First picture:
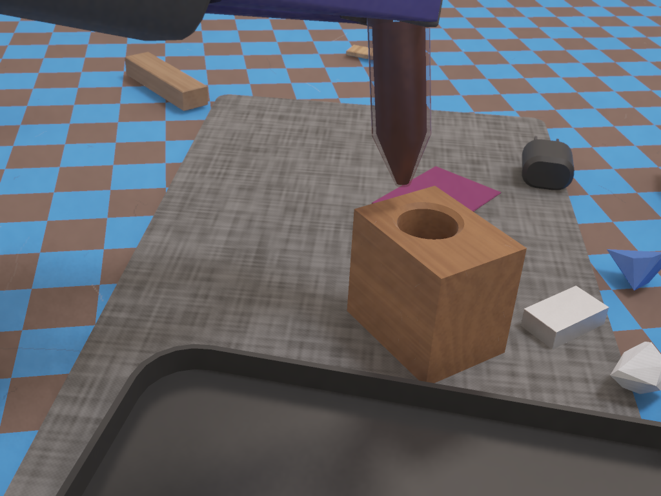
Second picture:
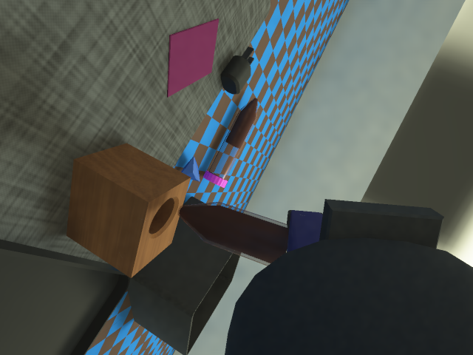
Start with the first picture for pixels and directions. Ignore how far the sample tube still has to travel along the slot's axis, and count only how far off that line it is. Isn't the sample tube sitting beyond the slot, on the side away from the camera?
Yes

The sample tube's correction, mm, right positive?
11.6 mm

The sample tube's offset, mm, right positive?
-11.6 mm

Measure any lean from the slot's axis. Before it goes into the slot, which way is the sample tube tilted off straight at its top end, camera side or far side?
Far side

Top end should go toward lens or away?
toward

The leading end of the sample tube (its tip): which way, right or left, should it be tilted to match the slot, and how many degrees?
Left, 7°

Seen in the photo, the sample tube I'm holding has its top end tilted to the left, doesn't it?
Yes
